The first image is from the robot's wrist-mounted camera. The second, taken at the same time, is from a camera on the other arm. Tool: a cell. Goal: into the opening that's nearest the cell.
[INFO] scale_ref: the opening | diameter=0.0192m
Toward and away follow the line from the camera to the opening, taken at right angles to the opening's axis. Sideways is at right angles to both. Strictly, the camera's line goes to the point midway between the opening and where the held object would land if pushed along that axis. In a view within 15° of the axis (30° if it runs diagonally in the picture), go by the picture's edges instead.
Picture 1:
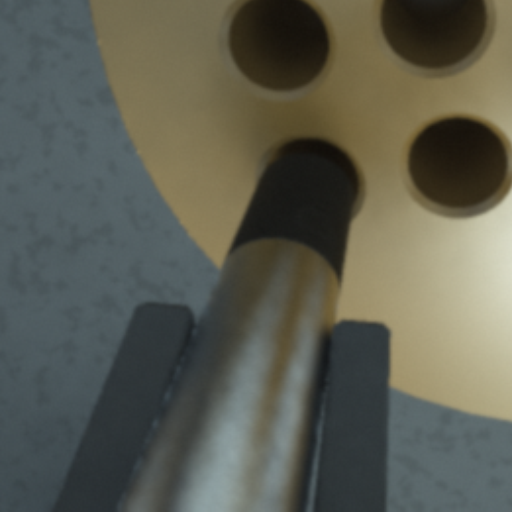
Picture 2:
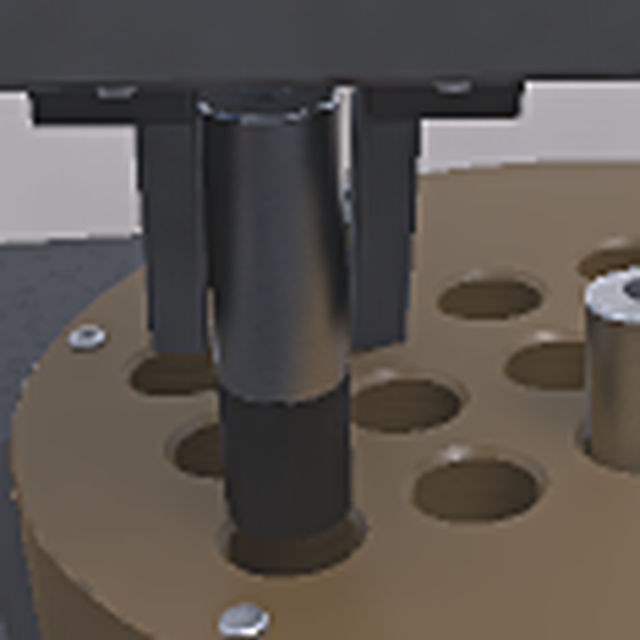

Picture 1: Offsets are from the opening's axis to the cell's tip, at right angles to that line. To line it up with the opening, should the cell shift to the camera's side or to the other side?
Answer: the other side
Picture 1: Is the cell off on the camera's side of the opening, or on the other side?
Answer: the camera's side
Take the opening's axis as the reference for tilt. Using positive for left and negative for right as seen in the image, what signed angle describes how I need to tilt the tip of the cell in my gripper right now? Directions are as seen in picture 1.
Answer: -3.8°
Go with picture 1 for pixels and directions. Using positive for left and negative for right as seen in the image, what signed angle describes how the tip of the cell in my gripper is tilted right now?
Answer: 3.8°
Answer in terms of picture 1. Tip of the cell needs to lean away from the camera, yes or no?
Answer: Yes
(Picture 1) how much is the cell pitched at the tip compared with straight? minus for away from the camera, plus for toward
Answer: +4.1°
